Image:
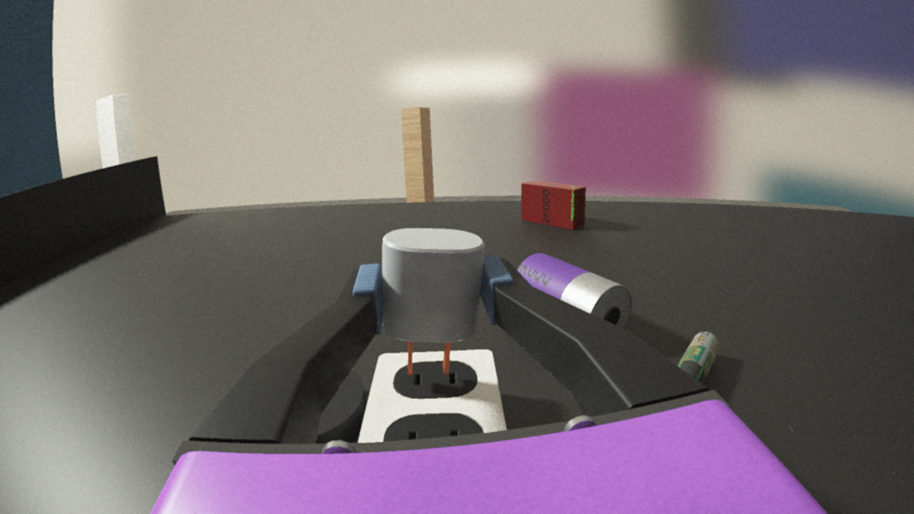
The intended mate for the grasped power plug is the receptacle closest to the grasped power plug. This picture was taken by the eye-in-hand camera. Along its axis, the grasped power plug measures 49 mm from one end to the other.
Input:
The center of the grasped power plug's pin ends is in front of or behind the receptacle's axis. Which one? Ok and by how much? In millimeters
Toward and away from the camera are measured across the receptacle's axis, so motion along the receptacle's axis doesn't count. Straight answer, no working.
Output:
2.5 mm in front
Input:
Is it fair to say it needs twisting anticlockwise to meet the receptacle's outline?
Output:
No
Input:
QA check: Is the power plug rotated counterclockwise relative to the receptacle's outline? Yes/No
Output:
Yes
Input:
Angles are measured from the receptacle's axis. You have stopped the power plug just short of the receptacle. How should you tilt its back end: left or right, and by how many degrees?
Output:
Left, 6.0°
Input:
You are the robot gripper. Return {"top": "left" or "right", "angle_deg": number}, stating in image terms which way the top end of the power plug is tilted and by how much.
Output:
{"top": "right", "angle_deg": 6.0}
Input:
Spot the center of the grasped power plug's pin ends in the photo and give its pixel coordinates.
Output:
(427, 370)
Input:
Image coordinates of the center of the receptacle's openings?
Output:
(435, 378)
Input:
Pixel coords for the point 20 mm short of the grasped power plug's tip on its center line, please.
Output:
(429, 320)
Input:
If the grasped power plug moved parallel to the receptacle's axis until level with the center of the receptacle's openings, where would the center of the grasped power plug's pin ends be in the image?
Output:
(428, 382)
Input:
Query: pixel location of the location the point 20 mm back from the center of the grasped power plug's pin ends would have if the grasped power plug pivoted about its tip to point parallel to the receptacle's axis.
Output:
(423, 320)
